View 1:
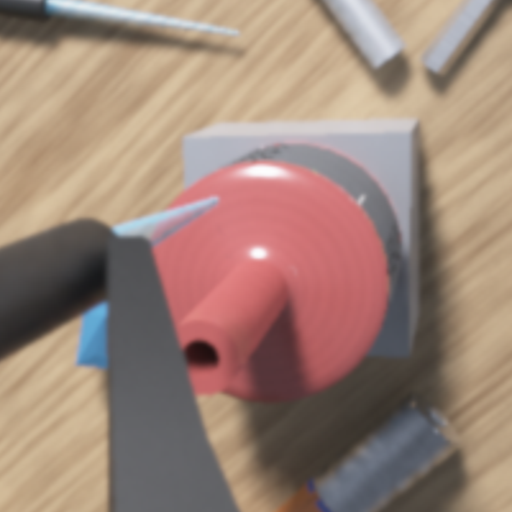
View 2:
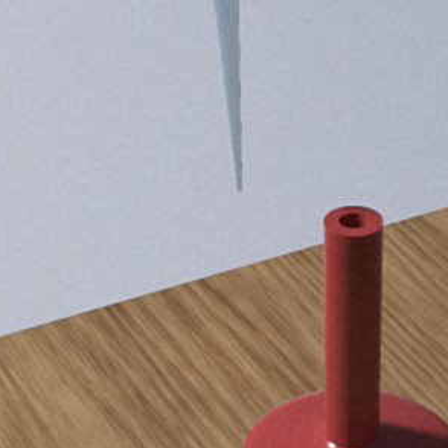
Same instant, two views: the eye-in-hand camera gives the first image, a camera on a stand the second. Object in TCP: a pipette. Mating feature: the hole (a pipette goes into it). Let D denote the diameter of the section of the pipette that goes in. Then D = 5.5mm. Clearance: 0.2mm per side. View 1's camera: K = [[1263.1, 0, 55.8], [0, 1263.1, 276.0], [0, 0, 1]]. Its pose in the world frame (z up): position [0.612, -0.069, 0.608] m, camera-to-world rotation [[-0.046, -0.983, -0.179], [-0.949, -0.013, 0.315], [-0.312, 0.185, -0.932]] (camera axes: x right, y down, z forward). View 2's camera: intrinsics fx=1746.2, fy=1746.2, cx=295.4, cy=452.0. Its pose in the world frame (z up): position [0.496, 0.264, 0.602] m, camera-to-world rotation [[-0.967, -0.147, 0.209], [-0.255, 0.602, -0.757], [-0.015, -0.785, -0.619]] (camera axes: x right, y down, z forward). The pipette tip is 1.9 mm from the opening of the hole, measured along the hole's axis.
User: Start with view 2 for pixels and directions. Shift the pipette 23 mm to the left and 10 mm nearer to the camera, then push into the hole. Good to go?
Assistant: No. That move goes the wrong way. Swing the pipette's rear end 4 degrees further from the camera, pivoting on its tip. Shift the pipette 23 mm to the right and 10 mm nearer to the camera. Then slide it straight in.
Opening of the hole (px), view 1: (200, 358)
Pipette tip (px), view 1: (215, 201)
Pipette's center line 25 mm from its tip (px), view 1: (164, 225)
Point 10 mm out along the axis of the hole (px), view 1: (186, 375)
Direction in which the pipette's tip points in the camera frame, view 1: [0.38, -0.18, 0.91]
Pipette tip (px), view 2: (239, 190)
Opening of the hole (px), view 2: (353, 220)
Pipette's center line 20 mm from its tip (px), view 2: (233, 103)
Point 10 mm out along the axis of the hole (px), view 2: (353, 176)
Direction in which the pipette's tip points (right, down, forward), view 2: [0.04, 0.74, 0.67]
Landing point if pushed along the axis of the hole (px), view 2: (240, 198)
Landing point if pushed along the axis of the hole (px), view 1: (218, 199)
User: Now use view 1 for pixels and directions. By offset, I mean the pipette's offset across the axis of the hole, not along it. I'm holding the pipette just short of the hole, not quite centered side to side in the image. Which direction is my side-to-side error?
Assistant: Rightward.
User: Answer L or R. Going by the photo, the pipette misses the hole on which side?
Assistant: R
